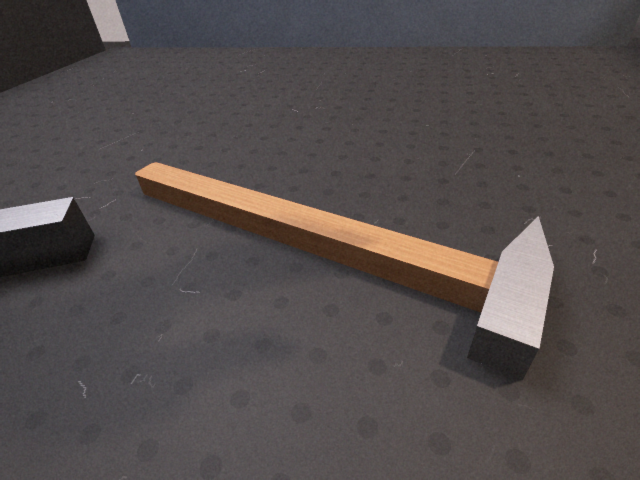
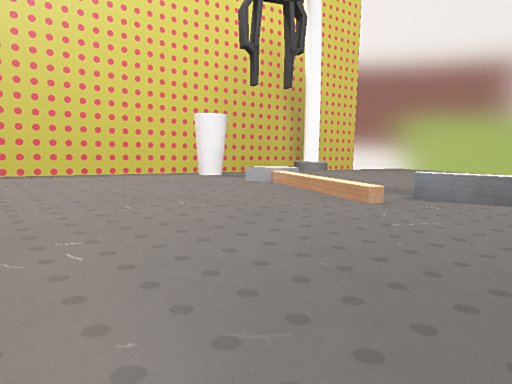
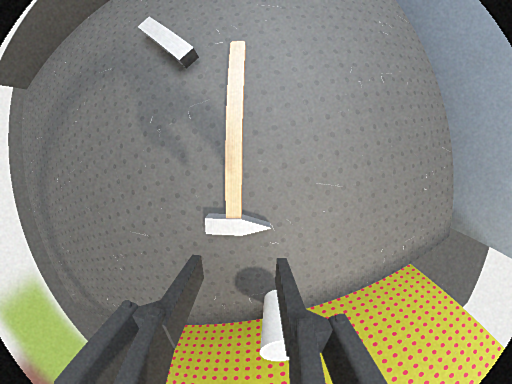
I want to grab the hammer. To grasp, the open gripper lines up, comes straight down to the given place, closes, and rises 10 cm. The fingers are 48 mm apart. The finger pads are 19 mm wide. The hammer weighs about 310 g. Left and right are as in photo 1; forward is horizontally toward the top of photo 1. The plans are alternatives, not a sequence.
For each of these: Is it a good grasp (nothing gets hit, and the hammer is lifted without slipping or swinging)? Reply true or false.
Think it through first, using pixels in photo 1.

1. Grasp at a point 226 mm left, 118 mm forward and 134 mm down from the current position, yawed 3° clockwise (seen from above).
Open fingertips: (110, 183) and (162, 155)
Their height above the table: 9 mm
Way in: clear.
Between the pads: nothing. They close 7 mm to the side of it.
Answer: false

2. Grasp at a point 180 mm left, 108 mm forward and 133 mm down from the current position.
Open fingertips: (167, 186) and (213, 156)
Their height above the table: 11 mm
Way in: a finger hits the hammer at (173, 181).
Answer: false

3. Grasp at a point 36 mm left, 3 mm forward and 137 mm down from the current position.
Open fingertips: (394, 290) and (425, 235)
Their height above the table: 7 mm
Way in: clear.
The fingers overlap it by 10 mm from their tips.
Width at the pads: 19 mm
Once gripped, the pads press on it head-on.
Weight: about 310 g
Center of mass: (468, 280), 30 mm horizontally from the middle of where it's gripped
The pads can hold that.
Answer: true

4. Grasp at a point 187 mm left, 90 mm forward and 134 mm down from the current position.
Open fingertips: (149, 202) and (199, 169)
Their height above the table: 10 mm
Way in: clear.
The fingers overlap it by 7 mm from their tips.
Width at the pads: 19 mm
Once gripped, the pads press on it head-on.
Weight: about 310 g
Center of mass: (468, 280), 205 mm horizontally from the middle of where it's gripped
That's more twist than the pads can resist.
Answer: false

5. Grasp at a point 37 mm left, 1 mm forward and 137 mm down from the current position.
Open fingertips: (392, 293) and (424, 237)
Their height above the table: 7 mm
Way in: clear.
The fingers overlap it by 10 mm from their tips.
Width at the pads: 19 mm
Once gripped, the pads press on it head-on.
Weight: about 310 g
Center of mass: (468, 280), 30 mm horizontally from the middle of where it's gripped
The pads can hold that.
Answer: true

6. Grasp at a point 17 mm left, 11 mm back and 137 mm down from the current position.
Open fingertips: (439, 311) and (466, 249)
Their height above the table: 7 mm
Way in: clear.
The fingers overlap it by 10 mm from their tips.
Width at the pads: 19 mm
Once gripped, the pads press on it head-on.
Weight: about 310 g
Center of mass: (468, 280), 7 mm horizontally from the middle of where it's gripped
The pads can hold that.
Answer: true
